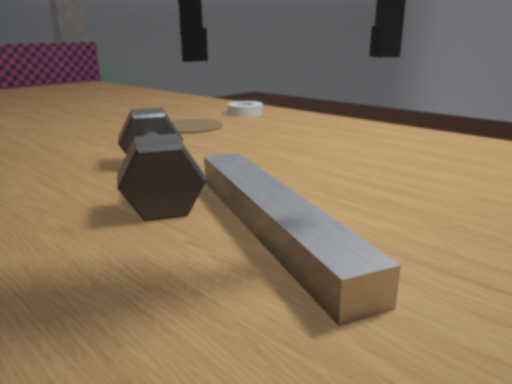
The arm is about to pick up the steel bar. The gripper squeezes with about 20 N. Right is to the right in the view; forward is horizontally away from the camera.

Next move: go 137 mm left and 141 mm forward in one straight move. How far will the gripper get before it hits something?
All the way
